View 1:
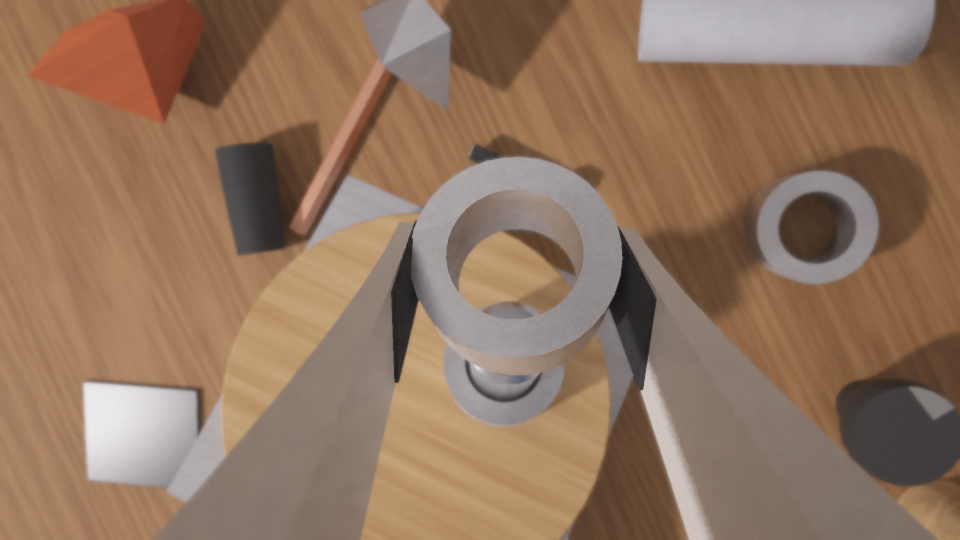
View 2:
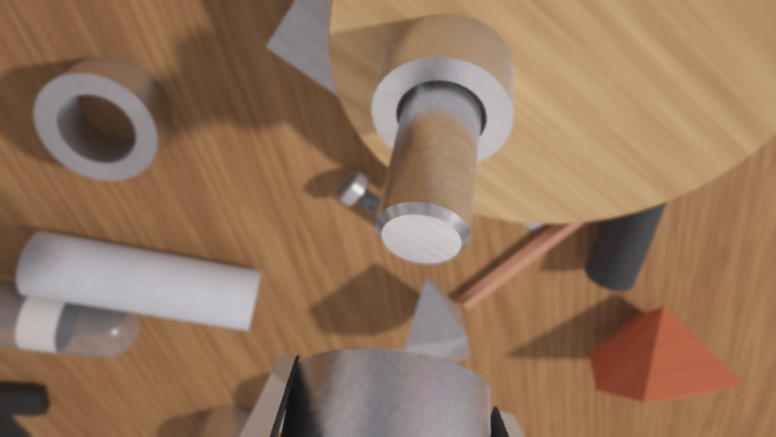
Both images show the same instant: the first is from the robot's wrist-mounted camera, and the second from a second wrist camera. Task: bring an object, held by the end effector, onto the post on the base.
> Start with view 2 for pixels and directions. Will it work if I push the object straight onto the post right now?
Not yet. Swing the object's back end 4° to the left and 3° nearer to the camera, pivoting on its leading end. Move the object 1 mm to the right and 7 mm nearer to the camera. Then slide it straight on.
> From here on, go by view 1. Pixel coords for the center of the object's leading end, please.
(517, 284)
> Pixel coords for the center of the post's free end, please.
(509, 340)
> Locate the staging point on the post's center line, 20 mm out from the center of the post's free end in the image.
(513, 326)
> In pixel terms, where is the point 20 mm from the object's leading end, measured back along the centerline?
(514, 254)
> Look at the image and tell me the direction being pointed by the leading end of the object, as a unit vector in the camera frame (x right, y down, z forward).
[0.08, 0.31, 0.95]
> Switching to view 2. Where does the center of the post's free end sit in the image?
(420, 240)
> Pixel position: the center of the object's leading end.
(390, 385)
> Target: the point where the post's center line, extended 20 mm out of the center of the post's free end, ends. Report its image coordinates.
(408, 315)
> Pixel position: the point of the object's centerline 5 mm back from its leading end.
(388, 409)
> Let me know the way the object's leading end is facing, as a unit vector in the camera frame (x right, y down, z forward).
[0.10, -0.81, 0.58]
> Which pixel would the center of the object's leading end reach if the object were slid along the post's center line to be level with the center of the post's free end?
(412, 256)
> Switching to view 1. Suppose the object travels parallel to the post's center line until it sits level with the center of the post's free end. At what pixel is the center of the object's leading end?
(510, 314)
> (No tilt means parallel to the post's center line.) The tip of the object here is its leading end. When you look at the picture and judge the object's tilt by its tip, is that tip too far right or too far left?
The tip is too far right.
